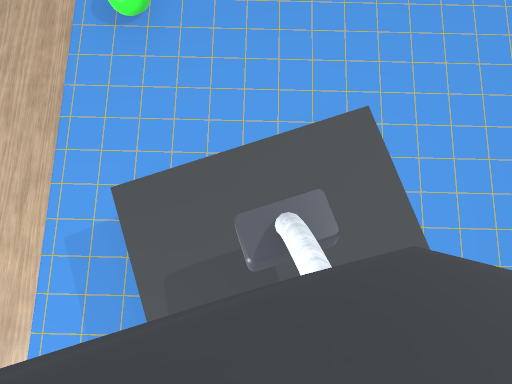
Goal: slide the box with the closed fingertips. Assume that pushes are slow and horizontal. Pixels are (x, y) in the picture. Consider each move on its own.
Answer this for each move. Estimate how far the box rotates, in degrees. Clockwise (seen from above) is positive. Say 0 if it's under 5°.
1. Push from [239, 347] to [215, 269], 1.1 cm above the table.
21
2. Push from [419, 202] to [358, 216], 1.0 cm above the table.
0
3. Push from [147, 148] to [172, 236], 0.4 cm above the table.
-16
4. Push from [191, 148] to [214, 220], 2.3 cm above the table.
-14
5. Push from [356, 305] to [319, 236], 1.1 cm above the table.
-17
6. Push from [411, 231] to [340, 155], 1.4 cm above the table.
-15
